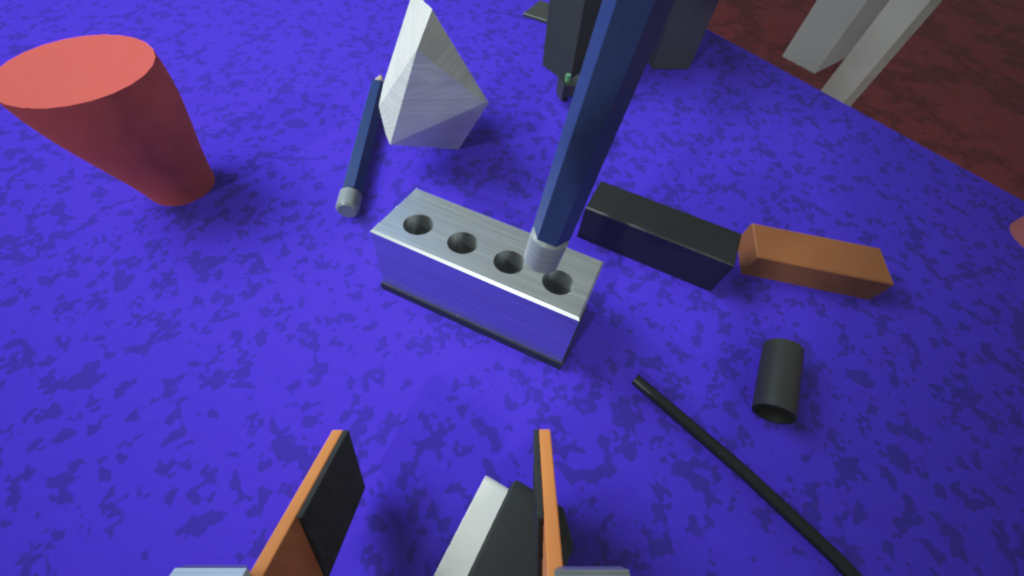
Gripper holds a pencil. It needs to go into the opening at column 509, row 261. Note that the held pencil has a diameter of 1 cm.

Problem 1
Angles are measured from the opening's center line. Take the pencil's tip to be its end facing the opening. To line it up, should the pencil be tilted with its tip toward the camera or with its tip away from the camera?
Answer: Tilt it 2° with its tip toward the camera.
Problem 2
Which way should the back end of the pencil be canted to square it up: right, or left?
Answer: It should be canted left.
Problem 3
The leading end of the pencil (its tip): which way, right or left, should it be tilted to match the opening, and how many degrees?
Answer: Right, 5°
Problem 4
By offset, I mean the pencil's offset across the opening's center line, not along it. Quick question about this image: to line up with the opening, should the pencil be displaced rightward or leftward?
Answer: It should be displaced leftward.
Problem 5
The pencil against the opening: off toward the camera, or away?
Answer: toward the camera
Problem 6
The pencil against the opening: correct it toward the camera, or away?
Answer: away
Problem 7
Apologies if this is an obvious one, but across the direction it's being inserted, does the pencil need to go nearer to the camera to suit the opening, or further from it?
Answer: further
